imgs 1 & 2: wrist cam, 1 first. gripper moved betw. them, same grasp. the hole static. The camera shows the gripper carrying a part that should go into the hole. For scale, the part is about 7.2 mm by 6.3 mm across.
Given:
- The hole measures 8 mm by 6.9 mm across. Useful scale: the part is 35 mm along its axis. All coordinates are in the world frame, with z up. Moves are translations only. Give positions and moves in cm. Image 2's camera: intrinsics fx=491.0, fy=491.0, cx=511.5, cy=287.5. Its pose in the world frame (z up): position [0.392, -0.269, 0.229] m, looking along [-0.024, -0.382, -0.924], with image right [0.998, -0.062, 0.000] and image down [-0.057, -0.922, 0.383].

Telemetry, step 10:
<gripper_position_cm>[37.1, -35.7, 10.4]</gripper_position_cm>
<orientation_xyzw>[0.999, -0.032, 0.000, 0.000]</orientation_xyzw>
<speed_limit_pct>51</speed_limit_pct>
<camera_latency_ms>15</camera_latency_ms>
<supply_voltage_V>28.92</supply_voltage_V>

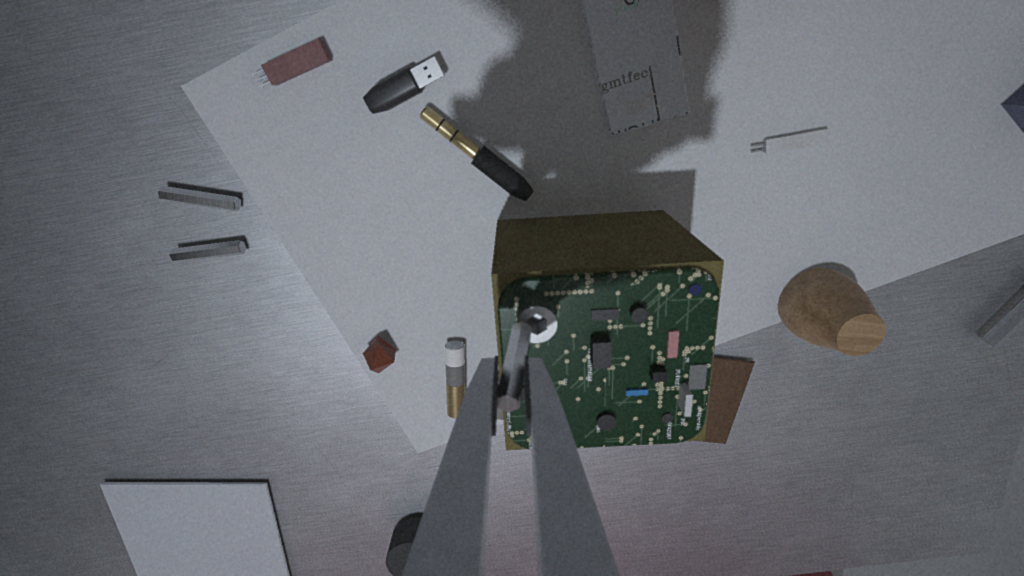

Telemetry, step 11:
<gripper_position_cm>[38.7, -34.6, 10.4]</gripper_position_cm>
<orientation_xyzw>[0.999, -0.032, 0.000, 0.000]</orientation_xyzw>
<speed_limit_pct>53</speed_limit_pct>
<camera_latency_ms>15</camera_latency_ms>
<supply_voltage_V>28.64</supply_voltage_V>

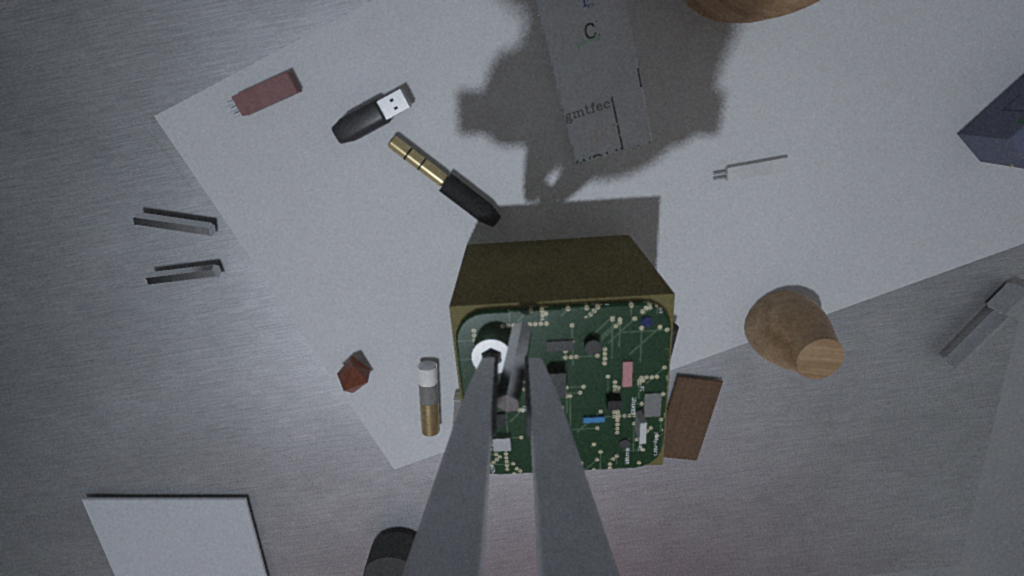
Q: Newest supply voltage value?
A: 28.64 V

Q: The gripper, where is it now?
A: [38.7, -34.6, 10.4]

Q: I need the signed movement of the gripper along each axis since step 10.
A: [1.6, 1.1, 0.0]
